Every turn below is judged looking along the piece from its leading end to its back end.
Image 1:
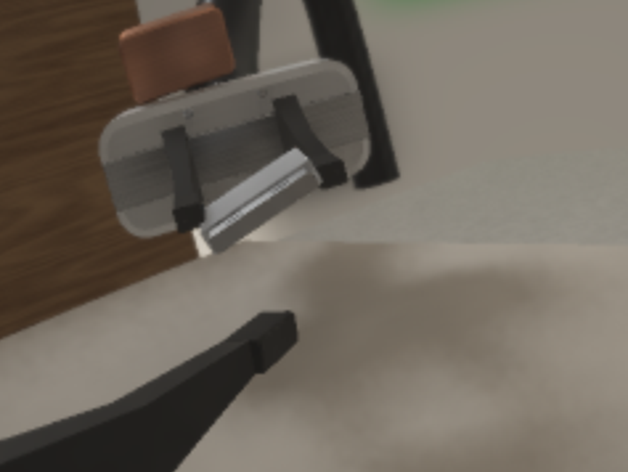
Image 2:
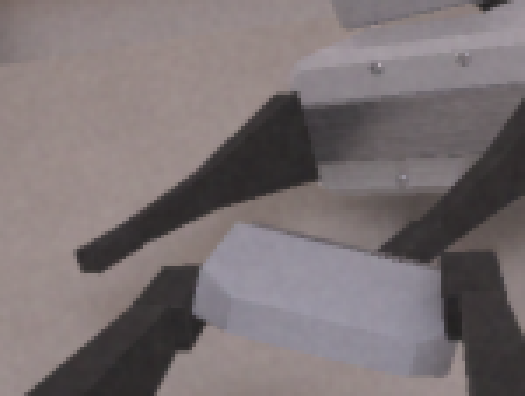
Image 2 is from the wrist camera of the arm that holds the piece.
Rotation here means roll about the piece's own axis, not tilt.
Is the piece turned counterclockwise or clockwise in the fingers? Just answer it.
counterclockwise
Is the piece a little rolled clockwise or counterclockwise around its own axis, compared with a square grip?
counterclockwise
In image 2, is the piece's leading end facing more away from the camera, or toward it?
away
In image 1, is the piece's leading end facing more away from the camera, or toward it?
toward
